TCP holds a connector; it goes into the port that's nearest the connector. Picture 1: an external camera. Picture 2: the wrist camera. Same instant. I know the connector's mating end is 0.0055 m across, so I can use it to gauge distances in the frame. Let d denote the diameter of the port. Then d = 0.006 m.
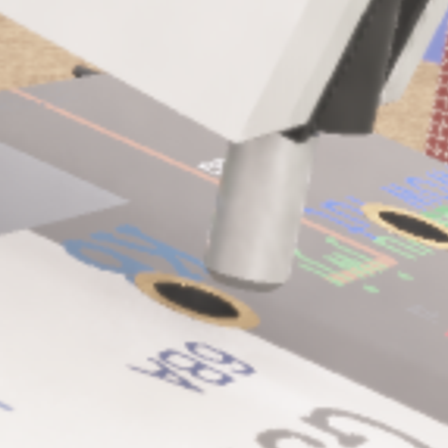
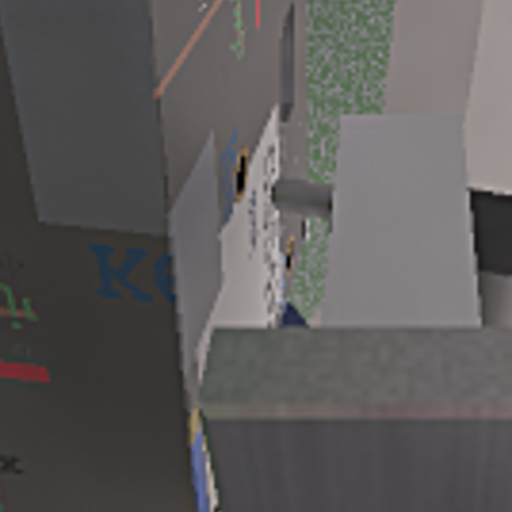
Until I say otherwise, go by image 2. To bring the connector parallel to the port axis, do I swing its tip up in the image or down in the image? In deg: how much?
down, 4°
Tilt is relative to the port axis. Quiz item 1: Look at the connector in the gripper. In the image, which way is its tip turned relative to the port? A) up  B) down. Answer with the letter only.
A
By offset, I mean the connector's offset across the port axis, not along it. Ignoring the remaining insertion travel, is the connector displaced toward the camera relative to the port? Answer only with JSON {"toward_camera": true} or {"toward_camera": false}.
{"toward_camera": false}
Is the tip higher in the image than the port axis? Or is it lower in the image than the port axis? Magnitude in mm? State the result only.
lower, 2.1 mm
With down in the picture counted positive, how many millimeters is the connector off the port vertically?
2.1 mm
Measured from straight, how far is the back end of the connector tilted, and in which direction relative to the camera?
9°, toward the camera
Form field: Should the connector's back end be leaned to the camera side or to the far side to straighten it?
The back end should be leaned 9° to the far side.
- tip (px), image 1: (243, 284)
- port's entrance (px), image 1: (196, 300)
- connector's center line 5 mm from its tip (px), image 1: (259, 207)
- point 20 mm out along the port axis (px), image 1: (303, 15)
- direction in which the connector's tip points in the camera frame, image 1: [-0.17, 0.95, 0.26]
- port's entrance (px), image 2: (241, 174)
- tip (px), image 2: (274, 191)
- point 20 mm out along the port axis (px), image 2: (375, 188)
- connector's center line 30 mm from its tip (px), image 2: (462, 227)
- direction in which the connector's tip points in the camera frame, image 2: [-0.96, -0.16, 0.22]
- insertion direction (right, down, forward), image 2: [-0.99, -0.10, 0.05]
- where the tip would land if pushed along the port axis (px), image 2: (249, 189)
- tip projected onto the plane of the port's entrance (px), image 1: (221, 340)
